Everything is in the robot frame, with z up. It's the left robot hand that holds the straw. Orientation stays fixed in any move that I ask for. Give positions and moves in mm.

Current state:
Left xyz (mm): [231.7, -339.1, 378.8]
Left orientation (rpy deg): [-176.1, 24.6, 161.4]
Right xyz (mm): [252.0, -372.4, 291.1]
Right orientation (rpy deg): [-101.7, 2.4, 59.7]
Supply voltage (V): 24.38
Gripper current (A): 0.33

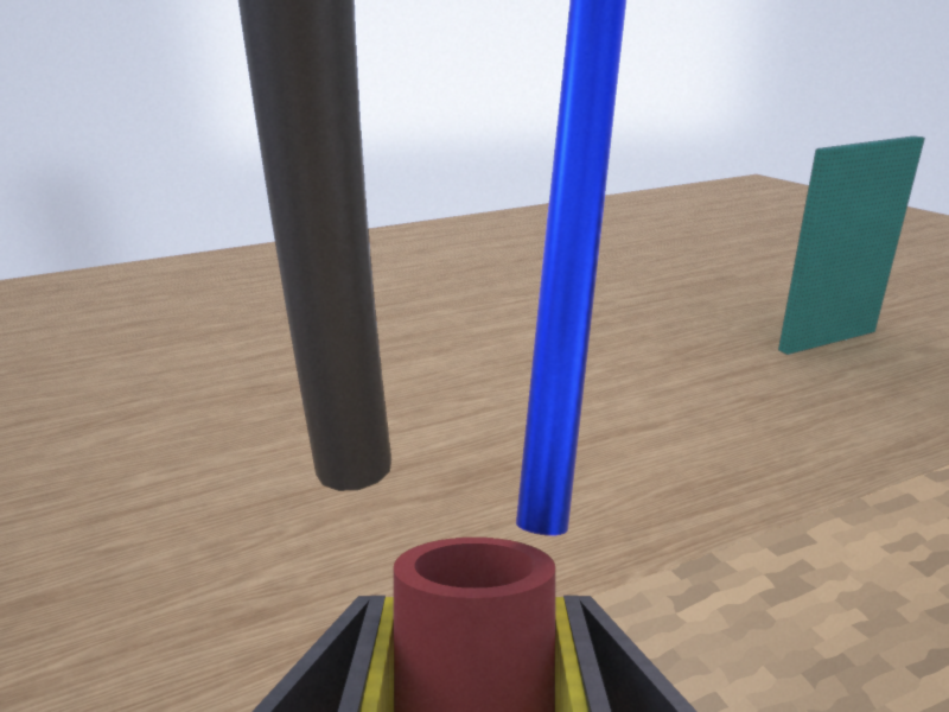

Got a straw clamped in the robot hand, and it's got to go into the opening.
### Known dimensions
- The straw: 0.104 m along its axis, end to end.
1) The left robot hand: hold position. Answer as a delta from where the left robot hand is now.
[0.0, 0.0, 0.0]
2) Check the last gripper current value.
0.33 A
